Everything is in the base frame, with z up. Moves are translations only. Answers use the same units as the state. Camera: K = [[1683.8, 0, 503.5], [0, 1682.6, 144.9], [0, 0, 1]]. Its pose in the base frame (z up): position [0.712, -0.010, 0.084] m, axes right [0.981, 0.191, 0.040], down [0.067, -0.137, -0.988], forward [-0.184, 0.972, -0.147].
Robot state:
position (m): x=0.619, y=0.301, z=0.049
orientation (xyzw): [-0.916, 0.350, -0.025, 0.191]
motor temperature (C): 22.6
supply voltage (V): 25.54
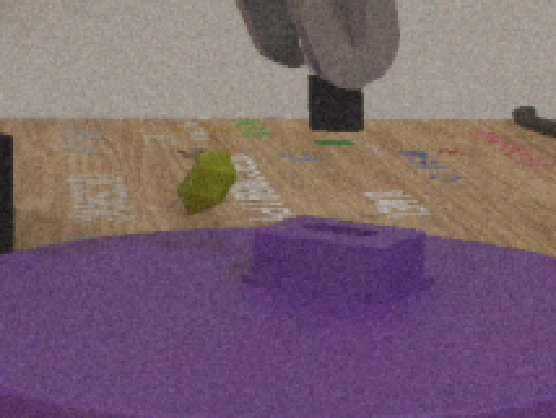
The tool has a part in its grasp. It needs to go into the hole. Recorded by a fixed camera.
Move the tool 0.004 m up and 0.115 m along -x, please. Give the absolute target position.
x=0.504, y=0.301, z=0.053
